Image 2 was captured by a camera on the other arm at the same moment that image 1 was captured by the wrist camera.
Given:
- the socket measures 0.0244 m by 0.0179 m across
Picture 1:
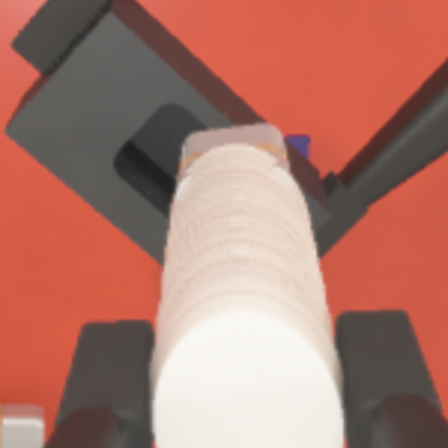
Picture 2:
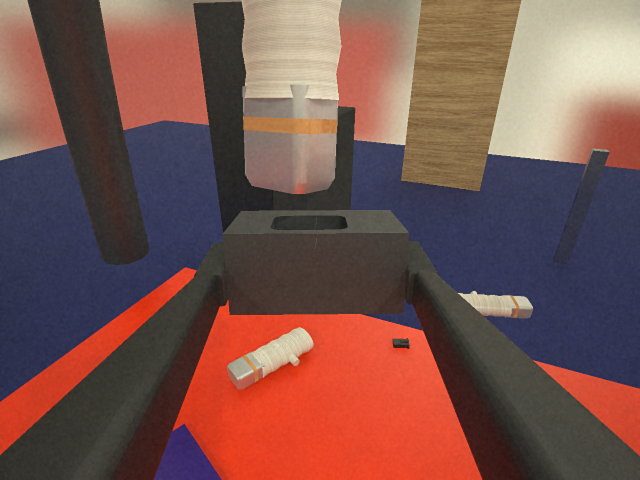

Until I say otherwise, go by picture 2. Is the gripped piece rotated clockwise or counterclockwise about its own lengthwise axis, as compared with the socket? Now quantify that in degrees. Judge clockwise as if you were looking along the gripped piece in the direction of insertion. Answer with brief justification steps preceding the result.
Across its tip, its midline runs from [265, 182] to [316, 191]
Matched to the socket, that would run from [255, 185] to [324, 187]
So it's rolled about 39° clockwise
Final answer: clockwise, 39 degrees

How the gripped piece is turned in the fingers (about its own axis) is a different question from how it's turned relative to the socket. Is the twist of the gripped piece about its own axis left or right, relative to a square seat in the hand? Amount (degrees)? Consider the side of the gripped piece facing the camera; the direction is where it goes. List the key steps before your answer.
Across its tip, its midline runs from [265, 182] to [316, 191]
Square in the fingers, that would run from [267, 181] to [314, 191]
So it's rolled about 5° right
Final answer: right, 5 degrees

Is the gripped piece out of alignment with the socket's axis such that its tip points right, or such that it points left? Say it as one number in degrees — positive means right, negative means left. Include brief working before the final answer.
Tip at [289, 186]
30 mm back along its center line: [290, 77]
If it were straight, that would be at [286, 77]
The difference has a component of 3.6 px right
At about 3.67 px/mm, that's 3.6 / 3.67 = 1.0 mm
Its tail end leans asin(1.0 / 30) = 2° that way, so its tip points left
Final answer: -2

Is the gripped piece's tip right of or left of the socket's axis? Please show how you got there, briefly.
Tip at [289, 186], socket at [309, 222]
Gap along the axis ≈ 13.0 mm
Pushed straight in, it lands at [290, 228]
Its miss has a component of 18.8 px left
Scale that way ≈ 3.15 px/mm
Offset = 18.8 / 3.15 = 6.0 mm
Final answer: left

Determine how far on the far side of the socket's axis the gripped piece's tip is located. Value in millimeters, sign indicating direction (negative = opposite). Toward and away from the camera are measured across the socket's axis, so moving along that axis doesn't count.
-7.1

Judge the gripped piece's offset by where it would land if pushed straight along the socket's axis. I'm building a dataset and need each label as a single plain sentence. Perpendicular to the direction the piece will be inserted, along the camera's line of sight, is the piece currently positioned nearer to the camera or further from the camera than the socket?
It is positioned nearer to the camera.

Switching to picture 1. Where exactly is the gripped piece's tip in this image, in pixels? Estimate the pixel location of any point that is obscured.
[239, 189]

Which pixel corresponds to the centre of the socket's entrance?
[187, 173]

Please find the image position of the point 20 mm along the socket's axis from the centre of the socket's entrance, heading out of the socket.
[185, 212]

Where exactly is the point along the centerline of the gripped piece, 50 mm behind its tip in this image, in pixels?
[243, 304]

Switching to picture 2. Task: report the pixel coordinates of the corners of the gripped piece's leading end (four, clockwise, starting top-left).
[247, 184], [282, 179], [332, 188], [298, 195]

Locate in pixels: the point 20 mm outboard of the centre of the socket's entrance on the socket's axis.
[308, 160]

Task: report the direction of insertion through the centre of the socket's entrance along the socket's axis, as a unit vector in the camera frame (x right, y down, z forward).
[0.00, 0.95, 0.30]

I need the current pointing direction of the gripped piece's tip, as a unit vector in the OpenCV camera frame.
[-0.03, 0.95, 0.31]

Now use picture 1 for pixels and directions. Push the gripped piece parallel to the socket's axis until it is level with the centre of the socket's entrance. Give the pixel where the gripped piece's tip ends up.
[237, 166]

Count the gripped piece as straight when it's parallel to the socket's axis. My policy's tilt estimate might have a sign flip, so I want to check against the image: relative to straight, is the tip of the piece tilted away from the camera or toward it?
The tip is tilted away from the camera.

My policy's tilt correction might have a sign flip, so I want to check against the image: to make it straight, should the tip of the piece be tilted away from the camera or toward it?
The tip should be tilted toward the camera.
